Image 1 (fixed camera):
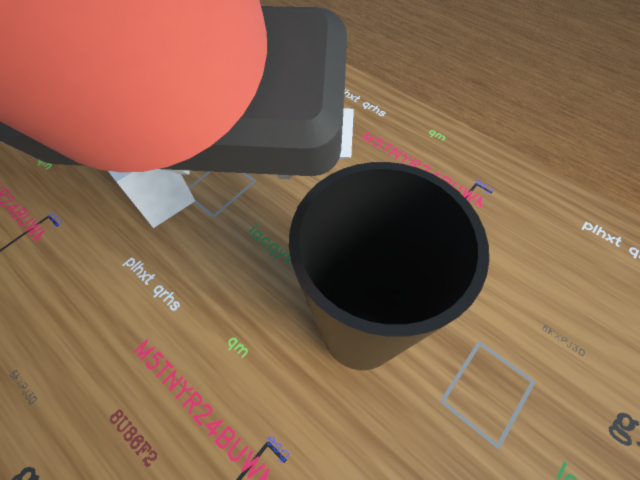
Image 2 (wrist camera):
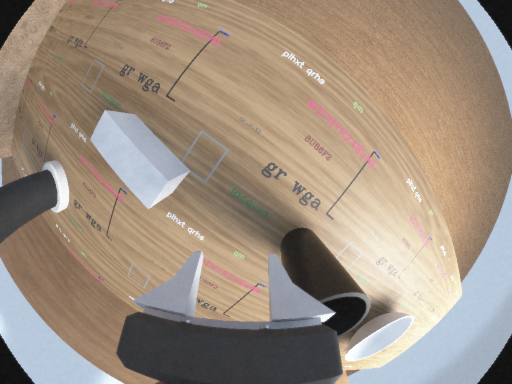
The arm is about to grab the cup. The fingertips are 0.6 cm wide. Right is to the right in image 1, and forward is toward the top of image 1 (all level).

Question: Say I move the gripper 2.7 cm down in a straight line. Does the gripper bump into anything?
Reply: Yes
